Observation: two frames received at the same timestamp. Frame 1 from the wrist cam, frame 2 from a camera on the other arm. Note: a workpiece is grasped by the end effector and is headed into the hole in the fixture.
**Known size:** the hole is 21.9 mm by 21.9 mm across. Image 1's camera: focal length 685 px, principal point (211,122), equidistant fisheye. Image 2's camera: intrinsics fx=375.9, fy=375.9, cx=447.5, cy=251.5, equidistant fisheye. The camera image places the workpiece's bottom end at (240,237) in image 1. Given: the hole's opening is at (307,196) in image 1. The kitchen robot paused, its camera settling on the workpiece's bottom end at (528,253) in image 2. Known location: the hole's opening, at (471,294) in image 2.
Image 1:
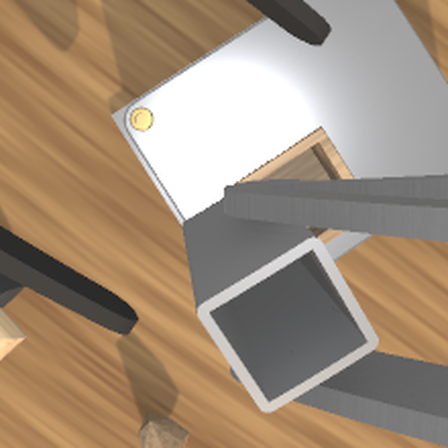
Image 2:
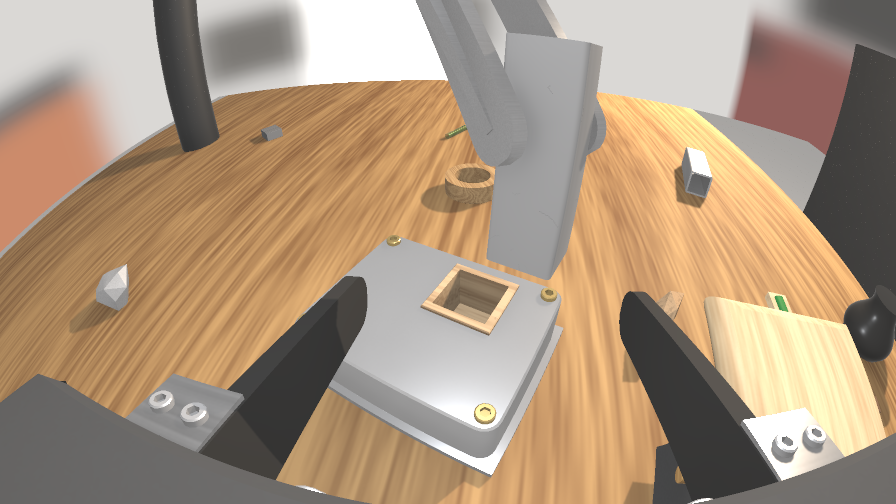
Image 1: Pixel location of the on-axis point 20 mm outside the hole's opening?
(319,201)
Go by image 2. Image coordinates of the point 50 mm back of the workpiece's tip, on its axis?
(552,85)
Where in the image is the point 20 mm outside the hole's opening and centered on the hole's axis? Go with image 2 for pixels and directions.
(473,253)
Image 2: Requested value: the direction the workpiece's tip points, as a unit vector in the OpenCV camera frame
[-0.04, 0.84, 0.54]
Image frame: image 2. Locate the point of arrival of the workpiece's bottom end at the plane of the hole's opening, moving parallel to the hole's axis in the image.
(517,322)
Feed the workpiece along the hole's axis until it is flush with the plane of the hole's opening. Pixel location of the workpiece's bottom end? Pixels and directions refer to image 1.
(233,224)
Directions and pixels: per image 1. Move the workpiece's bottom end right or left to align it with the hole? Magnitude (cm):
right, 2.0 cm
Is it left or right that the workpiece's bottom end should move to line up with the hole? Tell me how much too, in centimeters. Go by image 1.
right, 2.0 cm
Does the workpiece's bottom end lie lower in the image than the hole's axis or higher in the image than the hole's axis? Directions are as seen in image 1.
lower
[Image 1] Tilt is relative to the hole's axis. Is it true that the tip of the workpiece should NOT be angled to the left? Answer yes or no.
yes
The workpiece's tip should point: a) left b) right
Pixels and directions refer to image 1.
b
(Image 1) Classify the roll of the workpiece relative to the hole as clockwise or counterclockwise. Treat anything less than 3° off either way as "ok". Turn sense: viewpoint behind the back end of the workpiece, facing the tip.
ok
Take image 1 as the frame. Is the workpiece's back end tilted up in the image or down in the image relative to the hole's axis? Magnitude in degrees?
down, 5.4°
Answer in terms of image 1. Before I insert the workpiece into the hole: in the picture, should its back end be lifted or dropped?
Lifted
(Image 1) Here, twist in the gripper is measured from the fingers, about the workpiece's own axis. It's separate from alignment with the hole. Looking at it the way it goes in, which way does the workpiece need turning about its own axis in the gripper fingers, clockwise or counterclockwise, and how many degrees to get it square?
28.9° clockwise
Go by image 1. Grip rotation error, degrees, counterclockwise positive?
+28.9°
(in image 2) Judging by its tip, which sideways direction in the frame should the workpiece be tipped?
Right
